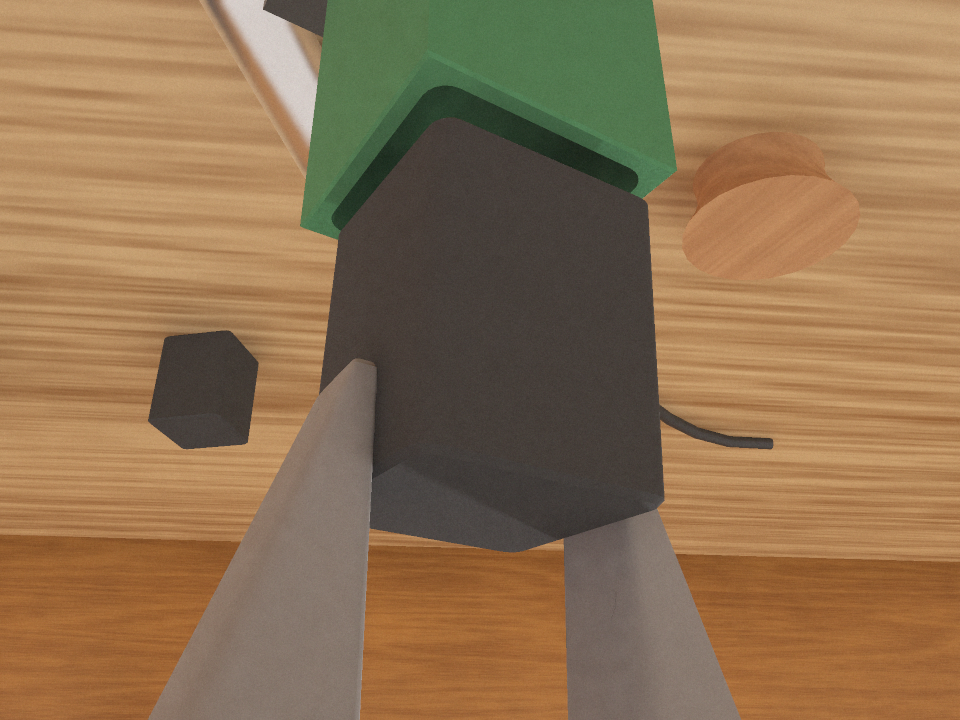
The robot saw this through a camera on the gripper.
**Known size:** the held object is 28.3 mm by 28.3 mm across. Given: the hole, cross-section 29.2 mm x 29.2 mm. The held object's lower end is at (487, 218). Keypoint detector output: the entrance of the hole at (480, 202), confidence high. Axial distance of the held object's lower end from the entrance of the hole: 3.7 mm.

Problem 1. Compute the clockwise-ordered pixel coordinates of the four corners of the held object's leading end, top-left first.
(444, 112), (648, 201), (519, 295), (340, 235)
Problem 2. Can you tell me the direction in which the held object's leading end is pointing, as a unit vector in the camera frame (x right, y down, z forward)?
[0.04, -0.90, 0.42]
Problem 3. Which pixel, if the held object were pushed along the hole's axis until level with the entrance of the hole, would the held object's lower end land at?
(487, 194)
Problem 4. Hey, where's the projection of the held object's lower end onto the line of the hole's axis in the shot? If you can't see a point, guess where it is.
(480, 226)
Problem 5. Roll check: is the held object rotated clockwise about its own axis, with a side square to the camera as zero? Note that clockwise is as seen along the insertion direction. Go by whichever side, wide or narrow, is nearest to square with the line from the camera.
Yes
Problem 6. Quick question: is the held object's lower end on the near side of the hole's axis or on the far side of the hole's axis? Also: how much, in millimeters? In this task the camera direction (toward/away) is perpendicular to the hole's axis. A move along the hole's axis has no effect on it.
Near side, 1.4 mm
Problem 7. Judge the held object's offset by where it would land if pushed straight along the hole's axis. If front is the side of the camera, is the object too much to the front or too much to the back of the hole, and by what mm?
Too much to the front, 1.4 mm.
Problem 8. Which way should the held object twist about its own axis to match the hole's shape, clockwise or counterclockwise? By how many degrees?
Clockwise, 1°
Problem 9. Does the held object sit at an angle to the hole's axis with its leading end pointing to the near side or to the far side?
Near side
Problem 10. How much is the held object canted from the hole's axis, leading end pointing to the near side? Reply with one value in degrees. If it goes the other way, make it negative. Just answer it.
3
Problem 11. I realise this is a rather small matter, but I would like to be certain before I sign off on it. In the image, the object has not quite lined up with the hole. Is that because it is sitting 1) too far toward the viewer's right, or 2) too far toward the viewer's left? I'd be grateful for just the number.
1
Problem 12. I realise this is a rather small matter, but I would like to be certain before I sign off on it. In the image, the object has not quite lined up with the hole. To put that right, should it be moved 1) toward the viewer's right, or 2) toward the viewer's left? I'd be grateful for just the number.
2
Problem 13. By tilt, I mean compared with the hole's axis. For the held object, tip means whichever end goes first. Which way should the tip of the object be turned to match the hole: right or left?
Left
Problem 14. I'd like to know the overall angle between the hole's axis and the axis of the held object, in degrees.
4°
